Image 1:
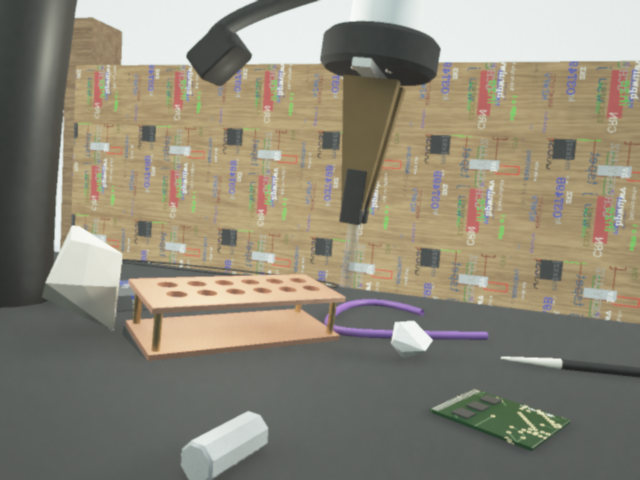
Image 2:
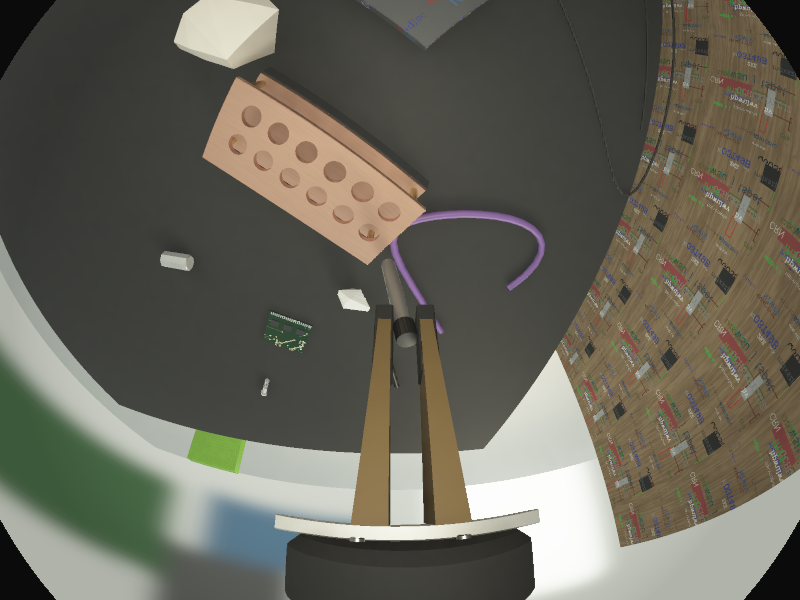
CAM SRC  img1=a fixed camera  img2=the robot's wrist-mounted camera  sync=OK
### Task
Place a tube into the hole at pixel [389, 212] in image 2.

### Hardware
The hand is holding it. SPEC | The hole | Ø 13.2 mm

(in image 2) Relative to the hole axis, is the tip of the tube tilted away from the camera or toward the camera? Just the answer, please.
Away
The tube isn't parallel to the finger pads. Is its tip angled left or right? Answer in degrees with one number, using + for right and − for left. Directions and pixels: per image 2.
-10
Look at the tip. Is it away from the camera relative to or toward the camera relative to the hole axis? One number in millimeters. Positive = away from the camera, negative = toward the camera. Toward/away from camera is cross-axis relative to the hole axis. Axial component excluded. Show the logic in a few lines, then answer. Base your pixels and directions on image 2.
Image 2: tip at (388, 263), hole at (389, 212)
Image 1: tip at (345, 287), hole at (298, 280)
Let g be the gap along the axis, d the offset away from image 2's camera, and s the offset to the right in image 2
s ≈ 4.4 mm
In image 2 it looks 33.6 mm out along the axis: 0.48 g + 0.87 d - 0.02 s = 33.6
In image 1 it looks -0.7 mm out along the axis: 0.96 g - 0.12 d + 0.24 s = -0.7
Solving: g = 2.8 mm, d = 37.2 mm
Answer: 37.2
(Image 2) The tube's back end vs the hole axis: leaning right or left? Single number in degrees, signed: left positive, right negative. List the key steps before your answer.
Tip at (388, 263)
50 mm back along its center line: (402, 318)
If it were straight, that would be at (379, 323)
The difference has a component of 21.2 px right
At about 1.88 px/mm, that's 21.2 / 1.88 = 11.3 mm
Its back end leans asin(11.3 / 50) = 13° that way, so its tip points left
Answer: -13
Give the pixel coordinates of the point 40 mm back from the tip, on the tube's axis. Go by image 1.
(353, 233)
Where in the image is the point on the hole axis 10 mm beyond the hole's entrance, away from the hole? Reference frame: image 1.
(299, 267)
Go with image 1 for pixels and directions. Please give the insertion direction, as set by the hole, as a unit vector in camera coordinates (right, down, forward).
[-0.13, 0.97, 0.19]
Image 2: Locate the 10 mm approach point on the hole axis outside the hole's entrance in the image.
(387, 220)
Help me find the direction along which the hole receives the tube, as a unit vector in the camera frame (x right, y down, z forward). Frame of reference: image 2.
[0.06, -0.72, 0.69]
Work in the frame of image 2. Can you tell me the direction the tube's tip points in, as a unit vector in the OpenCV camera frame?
[-0.18, -0.67, 0.72]
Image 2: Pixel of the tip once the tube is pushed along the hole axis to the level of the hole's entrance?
(388, 261)
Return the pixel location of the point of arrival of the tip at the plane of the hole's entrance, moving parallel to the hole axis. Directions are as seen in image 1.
(345, 290)
